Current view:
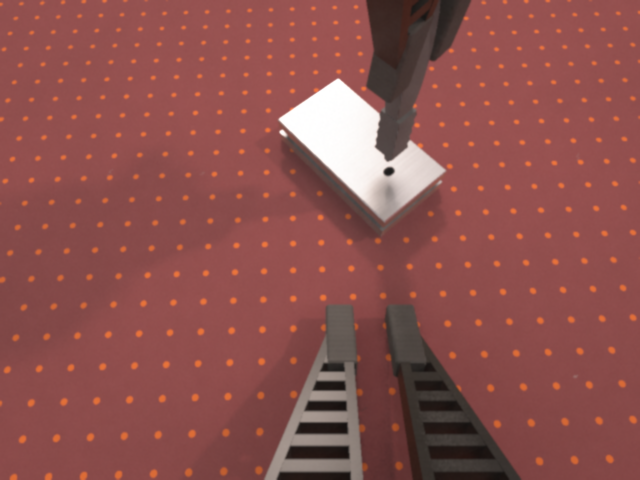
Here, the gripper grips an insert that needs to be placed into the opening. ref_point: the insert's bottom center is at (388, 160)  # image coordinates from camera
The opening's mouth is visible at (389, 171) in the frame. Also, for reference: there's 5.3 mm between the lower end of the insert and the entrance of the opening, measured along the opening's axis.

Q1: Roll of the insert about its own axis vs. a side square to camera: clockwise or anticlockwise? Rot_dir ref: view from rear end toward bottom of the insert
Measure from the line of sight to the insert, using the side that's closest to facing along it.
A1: clockwise

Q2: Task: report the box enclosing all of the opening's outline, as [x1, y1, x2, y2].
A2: [383, 166, 394, 176]

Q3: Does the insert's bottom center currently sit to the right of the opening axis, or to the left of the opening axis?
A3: left

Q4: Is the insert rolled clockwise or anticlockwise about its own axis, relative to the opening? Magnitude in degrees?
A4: 2 deg anticlockwise

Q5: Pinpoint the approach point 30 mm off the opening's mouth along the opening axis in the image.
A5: (403, 112)

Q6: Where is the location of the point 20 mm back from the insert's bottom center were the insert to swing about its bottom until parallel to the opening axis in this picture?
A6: (397, 121)

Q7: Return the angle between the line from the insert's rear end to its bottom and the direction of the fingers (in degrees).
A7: 6

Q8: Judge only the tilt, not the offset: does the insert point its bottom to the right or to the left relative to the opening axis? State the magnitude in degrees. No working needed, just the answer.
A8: 1 deg right

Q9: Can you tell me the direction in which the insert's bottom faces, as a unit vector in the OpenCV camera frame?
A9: [0.03, 0.41, 0.91]

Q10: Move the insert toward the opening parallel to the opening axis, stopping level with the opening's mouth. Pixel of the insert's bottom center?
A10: (386, 169)

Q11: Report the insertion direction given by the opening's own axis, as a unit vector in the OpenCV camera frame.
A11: [0.01, 0.40, 0.92]
